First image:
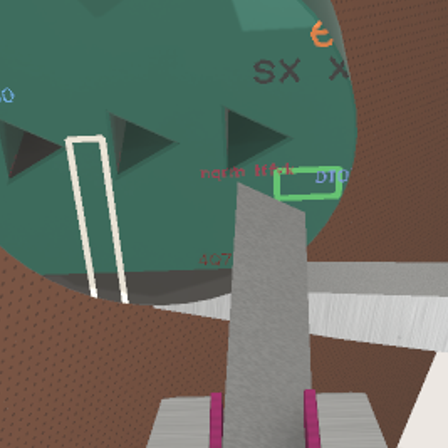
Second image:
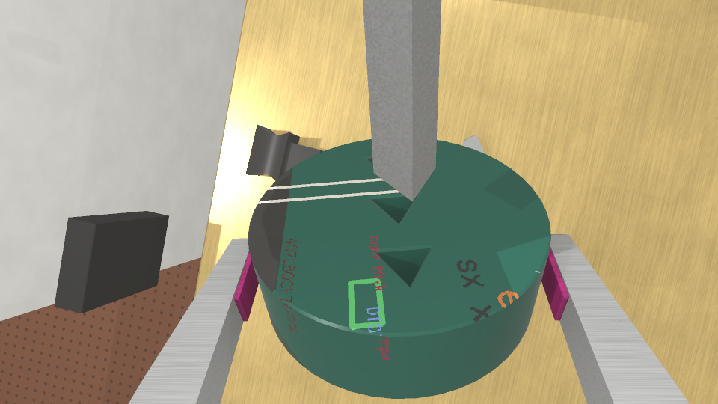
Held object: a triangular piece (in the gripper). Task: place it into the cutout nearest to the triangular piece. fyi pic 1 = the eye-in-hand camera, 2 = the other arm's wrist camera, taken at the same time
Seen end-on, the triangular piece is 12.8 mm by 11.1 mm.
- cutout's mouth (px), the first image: (246, 140)
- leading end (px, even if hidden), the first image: (261, 211)
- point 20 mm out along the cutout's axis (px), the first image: (248, 199)
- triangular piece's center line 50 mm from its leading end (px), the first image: (255, 428)
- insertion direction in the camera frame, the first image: [0.04, -0.65, 0.76]
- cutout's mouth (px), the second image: (405, 260)
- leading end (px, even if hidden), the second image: (407, 182)
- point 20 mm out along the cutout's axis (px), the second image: (405, 192)
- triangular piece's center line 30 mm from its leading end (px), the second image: (405, 25)
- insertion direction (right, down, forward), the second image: [0.06, 0.79, 0.62]
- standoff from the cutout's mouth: 24.0 mm
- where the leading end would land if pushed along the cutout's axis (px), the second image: (407, 266)
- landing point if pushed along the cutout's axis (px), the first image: (258, 139)
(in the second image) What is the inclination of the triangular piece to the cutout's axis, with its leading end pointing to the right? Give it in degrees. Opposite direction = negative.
0
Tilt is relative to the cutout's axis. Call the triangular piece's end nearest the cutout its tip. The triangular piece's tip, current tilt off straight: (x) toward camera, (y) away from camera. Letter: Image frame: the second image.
x
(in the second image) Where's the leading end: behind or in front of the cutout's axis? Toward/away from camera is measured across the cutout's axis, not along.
in front
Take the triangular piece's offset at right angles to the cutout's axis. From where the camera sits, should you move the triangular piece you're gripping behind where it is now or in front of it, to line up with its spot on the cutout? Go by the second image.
Behind
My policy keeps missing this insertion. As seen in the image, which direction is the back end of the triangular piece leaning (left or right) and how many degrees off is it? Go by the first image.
Left, 2 degrees
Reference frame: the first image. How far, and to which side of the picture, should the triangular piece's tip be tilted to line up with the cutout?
2° to the left
